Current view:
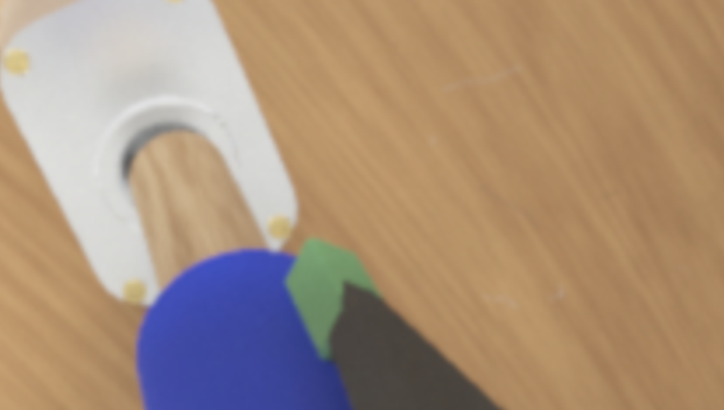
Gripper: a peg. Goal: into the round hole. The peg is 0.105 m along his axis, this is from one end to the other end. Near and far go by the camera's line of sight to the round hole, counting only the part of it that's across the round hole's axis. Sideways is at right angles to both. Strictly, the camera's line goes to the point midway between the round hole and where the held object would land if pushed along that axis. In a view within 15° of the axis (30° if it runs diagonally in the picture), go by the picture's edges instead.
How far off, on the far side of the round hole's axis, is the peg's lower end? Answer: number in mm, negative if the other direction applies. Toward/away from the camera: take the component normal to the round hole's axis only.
-6

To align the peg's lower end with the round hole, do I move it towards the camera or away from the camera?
Away

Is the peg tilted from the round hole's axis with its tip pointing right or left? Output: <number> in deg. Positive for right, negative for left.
0
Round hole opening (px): (169, 170)
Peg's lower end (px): (179, 178)
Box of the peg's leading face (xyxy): [129, 131, 228, 224]
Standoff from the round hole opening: 20 mm
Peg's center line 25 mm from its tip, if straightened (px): (201, 234)
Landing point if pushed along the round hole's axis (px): (164, 142)
